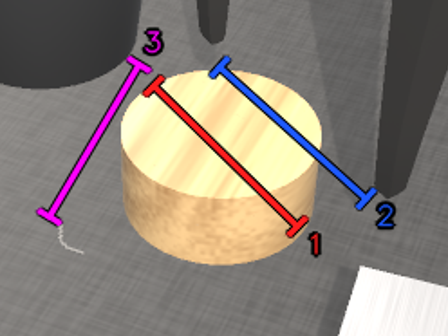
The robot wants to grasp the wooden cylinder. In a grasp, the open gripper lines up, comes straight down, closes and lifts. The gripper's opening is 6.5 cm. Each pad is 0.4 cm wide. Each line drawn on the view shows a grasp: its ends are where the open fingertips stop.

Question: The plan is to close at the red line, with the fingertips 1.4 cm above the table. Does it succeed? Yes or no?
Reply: Yes
